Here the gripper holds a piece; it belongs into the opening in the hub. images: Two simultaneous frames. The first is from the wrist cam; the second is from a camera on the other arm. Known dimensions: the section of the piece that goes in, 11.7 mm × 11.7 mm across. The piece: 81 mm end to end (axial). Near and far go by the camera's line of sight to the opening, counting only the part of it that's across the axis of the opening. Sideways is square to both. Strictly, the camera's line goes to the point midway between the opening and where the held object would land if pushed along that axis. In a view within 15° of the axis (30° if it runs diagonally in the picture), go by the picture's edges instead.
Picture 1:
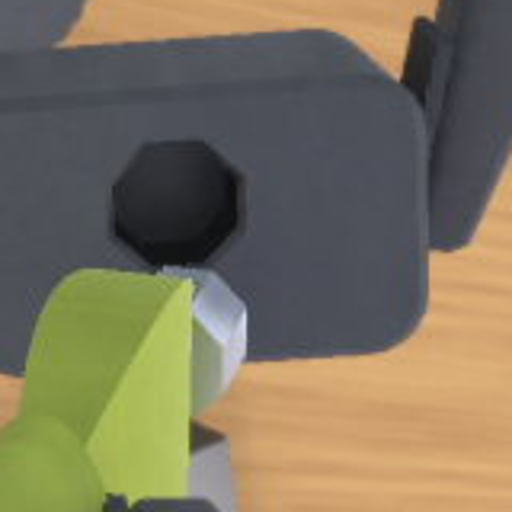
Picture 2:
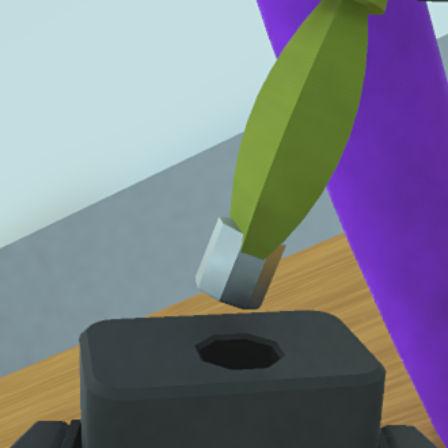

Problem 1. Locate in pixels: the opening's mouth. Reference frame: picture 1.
[176, 208]

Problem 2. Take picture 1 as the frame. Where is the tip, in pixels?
[189, 322]

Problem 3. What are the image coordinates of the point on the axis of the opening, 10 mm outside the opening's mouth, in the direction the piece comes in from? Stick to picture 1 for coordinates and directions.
[188, 234]

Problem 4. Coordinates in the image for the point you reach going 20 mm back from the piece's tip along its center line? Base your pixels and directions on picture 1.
[142, 393]

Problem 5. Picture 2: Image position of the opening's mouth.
[239, 350]

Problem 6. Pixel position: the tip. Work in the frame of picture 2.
[226, 295]

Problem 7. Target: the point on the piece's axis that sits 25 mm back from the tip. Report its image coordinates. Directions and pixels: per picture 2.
[280, 162]

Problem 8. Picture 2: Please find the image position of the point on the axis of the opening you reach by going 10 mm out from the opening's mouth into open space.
[242, 294]

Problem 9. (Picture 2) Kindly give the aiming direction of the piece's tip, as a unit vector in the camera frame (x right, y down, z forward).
[-0.35, 0.91, 0.22]

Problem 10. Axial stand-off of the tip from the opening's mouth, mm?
6.0 mm

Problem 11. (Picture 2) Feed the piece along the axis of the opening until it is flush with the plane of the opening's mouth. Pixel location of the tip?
[225, 327]

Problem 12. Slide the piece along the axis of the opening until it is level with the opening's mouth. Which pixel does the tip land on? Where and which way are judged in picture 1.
[181, 303]

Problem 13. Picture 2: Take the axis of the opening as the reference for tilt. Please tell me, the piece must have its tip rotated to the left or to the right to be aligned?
To the right.

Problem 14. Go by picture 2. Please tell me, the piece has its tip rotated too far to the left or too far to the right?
Too far to the left.

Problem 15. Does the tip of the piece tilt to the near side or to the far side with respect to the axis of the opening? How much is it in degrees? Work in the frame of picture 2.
5° to the near side

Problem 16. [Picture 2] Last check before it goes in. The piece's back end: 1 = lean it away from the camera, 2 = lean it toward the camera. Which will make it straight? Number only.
2

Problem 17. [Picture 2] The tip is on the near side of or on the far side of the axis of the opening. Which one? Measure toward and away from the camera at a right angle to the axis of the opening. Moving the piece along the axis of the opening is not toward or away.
far side

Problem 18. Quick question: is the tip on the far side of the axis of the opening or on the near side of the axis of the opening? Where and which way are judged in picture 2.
far side

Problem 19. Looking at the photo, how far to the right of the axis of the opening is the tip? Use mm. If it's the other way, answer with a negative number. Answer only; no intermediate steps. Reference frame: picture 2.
-2.6
